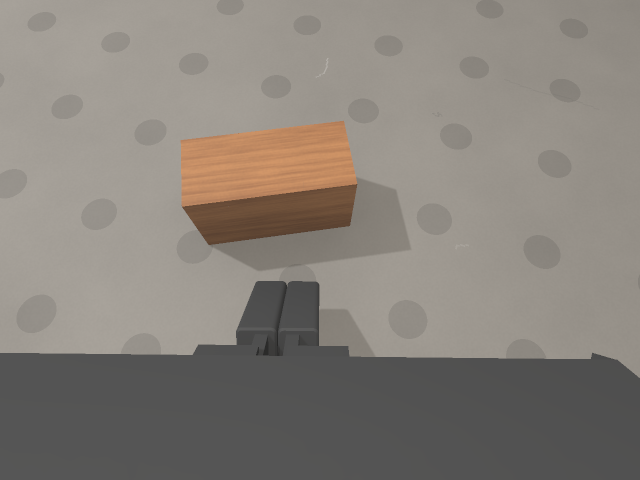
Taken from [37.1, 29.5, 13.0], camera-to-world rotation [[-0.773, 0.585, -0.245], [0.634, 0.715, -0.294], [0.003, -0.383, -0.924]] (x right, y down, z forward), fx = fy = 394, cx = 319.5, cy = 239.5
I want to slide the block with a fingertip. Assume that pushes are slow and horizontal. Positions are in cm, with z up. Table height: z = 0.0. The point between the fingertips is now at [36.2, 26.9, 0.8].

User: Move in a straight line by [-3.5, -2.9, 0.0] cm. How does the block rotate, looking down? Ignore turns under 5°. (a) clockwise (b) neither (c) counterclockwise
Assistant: c

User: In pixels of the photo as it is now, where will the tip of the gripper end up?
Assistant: [316, 183]
